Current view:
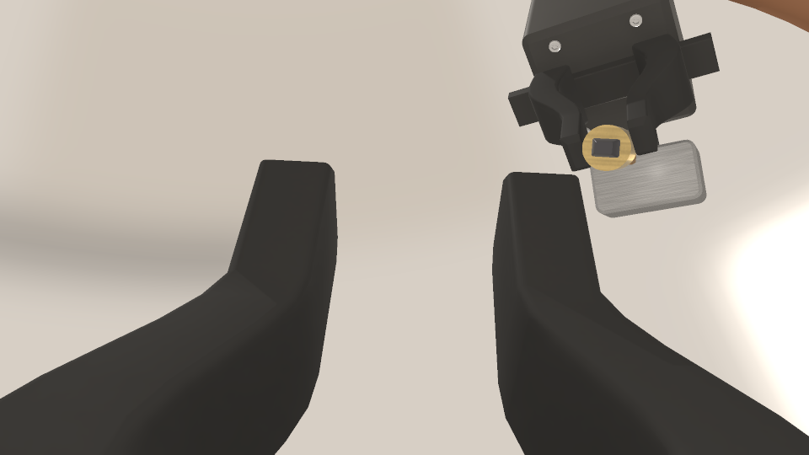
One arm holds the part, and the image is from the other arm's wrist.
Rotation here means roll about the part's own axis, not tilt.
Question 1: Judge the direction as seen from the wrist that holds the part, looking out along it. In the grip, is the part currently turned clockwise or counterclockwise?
Counterclockwise
